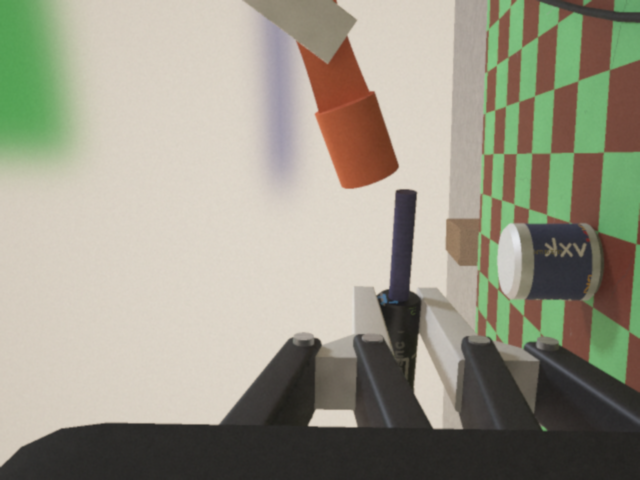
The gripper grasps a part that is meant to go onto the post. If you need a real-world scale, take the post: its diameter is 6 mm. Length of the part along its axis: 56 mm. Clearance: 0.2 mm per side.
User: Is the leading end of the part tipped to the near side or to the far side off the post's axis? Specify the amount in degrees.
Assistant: 3° to the far side
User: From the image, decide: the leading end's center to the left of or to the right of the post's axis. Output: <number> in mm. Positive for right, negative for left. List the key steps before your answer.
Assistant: Leading end at (370, 176), post at (406, 191)
Gap along the axis ≈ 3.2 mm
Pushed straight on, it lands at (369, 187)
Its miss has a component of 36.9 px left
Scale that way ≈ 3.61 px/mm
Offset = 36.9 / 3.61 = 10.2 mm
Answer: -10.2
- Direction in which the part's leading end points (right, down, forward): [0.35, 0.88, 0.32]
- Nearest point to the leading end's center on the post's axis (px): (407, 180)
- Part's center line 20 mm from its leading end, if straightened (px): (373, 103)
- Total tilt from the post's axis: 21°
